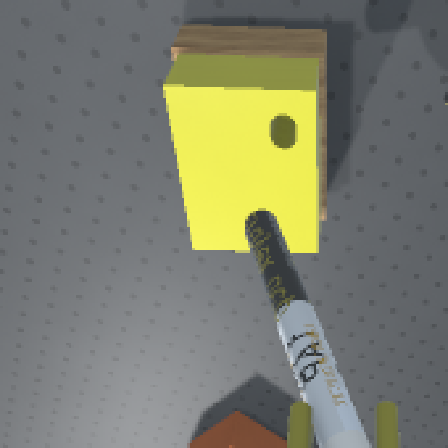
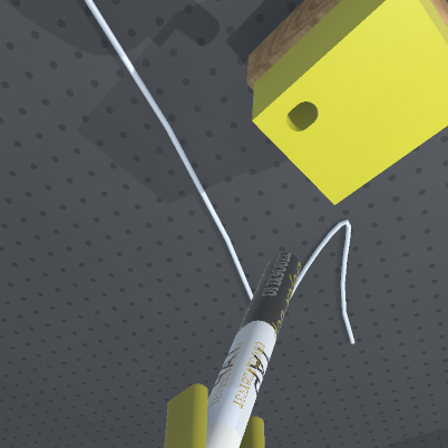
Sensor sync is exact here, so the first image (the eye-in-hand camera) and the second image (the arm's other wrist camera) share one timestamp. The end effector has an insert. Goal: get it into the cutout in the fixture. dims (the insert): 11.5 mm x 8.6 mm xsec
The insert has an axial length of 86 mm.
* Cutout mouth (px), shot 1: [283, 131]
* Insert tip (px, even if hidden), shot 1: [260, 228]
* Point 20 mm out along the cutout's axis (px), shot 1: [278, 160]
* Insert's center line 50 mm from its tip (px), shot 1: [310, 357]
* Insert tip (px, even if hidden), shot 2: [283, 267]
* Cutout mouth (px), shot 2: [302, 116]
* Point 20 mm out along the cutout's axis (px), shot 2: [303, 148]
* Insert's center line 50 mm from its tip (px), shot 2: [244, 366]
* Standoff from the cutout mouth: 72.8 mm
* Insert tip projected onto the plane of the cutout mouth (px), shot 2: [283, 133]
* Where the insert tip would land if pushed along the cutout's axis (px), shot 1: [282, 105]

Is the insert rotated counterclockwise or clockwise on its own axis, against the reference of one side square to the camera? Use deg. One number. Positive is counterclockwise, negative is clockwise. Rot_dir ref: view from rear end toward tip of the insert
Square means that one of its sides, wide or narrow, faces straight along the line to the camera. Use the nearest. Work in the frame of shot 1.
-11.5

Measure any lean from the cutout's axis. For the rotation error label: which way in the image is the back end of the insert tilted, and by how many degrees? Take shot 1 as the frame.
Right, 17.5°

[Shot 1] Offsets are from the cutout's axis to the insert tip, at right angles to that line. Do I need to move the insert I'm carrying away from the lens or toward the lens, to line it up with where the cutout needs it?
I need to move it away from the lens.

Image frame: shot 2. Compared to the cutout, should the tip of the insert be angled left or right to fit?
Left.

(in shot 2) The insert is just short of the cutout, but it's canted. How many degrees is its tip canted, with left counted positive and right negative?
-10.4°
